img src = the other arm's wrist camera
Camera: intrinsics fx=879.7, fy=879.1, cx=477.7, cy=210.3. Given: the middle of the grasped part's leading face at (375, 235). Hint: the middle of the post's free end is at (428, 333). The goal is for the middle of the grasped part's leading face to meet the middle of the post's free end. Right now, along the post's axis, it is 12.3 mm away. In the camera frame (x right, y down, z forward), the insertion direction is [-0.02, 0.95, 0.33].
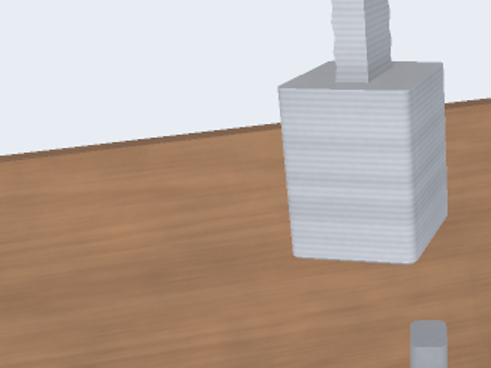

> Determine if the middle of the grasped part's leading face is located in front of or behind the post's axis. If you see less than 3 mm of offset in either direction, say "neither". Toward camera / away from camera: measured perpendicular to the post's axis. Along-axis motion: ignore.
neither
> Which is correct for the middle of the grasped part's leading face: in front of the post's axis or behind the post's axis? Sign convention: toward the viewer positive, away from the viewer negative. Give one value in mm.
-0.9
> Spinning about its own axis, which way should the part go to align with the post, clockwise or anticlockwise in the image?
It should go anticlockwise.
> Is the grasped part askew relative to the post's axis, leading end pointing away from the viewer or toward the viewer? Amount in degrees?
0°
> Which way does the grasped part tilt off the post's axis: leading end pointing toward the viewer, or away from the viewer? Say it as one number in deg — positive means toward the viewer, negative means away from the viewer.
0
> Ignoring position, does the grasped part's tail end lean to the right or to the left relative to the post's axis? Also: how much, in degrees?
Left, 2°
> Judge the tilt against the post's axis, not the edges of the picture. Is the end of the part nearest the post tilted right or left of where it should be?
right
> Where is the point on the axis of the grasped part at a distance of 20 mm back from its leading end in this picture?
(364, 61)
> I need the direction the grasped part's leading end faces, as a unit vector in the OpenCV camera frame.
[0.02, 0.94, 0.33]
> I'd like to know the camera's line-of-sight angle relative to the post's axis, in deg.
63°
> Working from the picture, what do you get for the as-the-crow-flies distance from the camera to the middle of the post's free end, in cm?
10.6 cm
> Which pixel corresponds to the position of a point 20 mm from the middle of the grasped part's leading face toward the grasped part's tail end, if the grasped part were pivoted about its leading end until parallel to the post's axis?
(370, 61)
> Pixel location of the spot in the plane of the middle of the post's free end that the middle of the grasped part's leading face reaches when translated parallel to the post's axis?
(377, 331)
